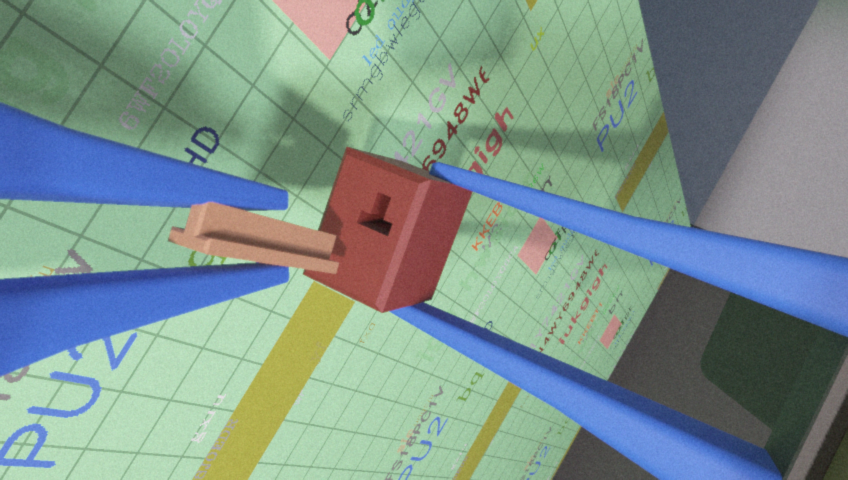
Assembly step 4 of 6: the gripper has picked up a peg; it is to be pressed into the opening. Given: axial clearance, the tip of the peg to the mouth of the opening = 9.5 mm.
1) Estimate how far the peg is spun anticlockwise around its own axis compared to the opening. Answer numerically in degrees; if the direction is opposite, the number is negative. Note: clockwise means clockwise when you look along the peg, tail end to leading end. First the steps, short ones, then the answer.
Across its leading end, its midline runs from (322, 266) to (331, 236)
Matched to the opening, that would run from (320, 266) to (332, 237)
So it's rolled about 7° anticlockwise
=> 7
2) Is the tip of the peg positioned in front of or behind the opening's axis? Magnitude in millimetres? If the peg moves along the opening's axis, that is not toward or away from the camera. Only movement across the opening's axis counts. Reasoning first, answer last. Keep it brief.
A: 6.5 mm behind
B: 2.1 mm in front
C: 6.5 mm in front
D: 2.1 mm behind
Leading end at (326, 251), opening at (378, 212)
Gap along the axis ≈ 9.5 mm
Pushed straight in, it lands at (349, 250)
Its miss has a component of 28.5 px away from the viewer
Scale that way ≈ 4.37 px/mm
Offset = 28.5 / 4.37 = 6.5 mm
=> A
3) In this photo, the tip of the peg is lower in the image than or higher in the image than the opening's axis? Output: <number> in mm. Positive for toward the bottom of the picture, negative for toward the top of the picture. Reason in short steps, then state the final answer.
Leading end at (326, 251), opening at (378, 212)
Gap along the axis ≈ 9.5 mm
Pushed straight in, it lands at (349, 250)
Its miss has a component of 38.4 px toward the bottom of the picture
Scale that way ≈ 4.87 px/mm
Offset = 38.4 / 4.87 = 7.9 mm
=> 7.9
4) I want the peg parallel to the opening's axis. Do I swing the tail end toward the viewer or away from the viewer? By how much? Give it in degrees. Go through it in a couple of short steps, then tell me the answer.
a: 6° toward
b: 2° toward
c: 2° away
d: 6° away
Leading end at (326, 251)
30 mm back along its center line: (233, 231)
If it were straight, that would be at (226, 257)
The difference has a component of 6.0 px toward the viewer
At about 5.46 px/mm, that's 6.0 / 5.46 = 1.1 mm
Its tail end leans asin(1.1 / 30) = 2° that way, so its leading end points away from the viewer
=> c
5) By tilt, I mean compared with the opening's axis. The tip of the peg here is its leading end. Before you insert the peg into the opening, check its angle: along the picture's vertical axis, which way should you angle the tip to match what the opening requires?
Up
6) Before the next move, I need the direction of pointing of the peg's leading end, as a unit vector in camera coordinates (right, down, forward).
[0.33, 0.12, 0.94]
